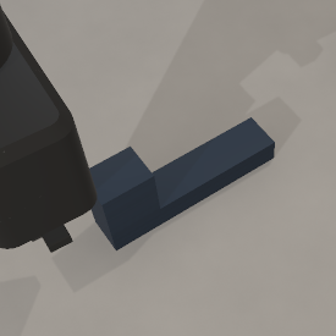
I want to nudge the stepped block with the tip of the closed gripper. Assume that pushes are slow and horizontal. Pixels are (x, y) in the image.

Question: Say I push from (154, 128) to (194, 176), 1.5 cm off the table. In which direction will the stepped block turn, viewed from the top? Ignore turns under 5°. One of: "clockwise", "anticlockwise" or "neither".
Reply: clockwise
